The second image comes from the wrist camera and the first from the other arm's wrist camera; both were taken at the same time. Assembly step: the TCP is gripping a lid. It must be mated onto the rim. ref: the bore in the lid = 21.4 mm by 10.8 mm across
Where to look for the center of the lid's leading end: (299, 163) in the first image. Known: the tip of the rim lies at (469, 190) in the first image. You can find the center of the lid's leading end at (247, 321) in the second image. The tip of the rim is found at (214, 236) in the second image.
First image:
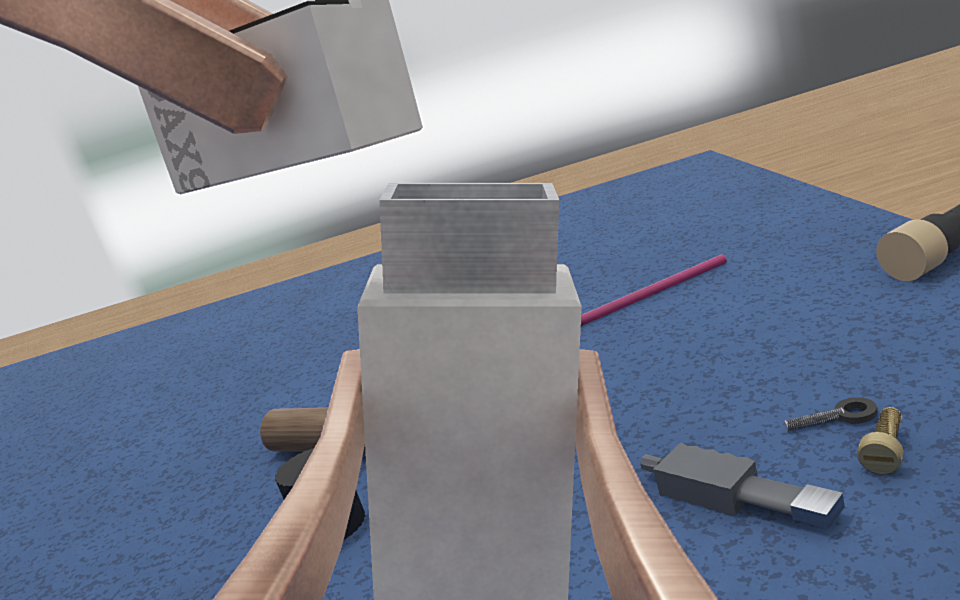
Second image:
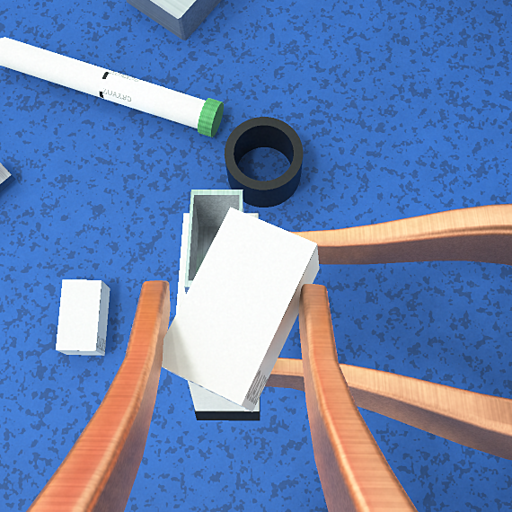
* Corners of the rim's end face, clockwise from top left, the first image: (388, 182), (552, 182), (559, 199), (379, 199)
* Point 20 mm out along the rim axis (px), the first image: (468, 6)
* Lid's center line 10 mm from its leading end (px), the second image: (239, 307)
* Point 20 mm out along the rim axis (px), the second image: (206, 164)
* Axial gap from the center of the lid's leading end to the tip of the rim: 4 mm
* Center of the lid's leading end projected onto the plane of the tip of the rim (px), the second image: (247, 332)
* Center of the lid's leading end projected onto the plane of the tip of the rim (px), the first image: (303, 202)

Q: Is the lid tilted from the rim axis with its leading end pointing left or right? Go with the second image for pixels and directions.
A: Right

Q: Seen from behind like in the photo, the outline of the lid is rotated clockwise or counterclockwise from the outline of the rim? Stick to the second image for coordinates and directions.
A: clockwise

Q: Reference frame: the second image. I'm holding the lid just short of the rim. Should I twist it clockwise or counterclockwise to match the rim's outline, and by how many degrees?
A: Counterclockwise, 25.9 degrees.

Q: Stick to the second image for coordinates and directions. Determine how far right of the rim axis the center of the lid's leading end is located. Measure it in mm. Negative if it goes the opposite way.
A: 4

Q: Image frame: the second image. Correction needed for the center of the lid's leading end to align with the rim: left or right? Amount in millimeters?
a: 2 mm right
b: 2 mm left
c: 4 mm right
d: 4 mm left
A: d

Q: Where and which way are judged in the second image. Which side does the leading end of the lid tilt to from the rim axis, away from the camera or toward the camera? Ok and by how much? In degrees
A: 13.9° away

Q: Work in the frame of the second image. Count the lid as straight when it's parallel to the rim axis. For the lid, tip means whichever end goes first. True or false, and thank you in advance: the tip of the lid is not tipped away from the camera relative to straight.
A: False

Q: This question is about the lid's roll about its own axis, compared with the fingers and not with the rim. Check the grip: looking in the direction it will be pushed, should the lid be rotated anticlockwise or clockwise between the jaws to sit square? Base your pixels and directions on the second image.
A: It should be rotated anticlockwise between the jaws.

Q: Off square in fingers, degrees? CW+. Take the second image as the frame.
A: +24.7°

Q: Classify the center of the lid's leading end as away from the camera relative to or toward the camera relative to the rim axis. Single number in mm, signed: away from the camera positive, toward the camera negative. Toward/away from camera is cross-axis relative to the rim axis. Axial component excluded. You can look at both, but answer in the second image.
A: -19

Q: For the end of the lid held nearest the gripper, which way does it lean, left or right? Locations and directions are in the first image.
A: left

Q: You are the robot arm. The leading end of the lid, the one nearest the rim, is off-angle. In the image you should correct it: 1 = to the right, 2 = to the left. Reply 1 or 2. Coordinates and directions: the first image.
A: 2

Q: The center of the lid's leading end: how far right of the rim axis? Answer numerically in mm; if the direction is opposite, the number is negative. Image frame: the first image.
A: -19

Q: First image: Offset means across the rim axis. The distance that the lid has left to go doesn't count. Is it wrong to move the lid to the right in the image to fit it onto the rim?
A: No

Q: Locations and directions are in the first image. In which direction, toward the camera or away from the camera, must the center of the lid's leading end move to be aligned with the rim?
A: Away
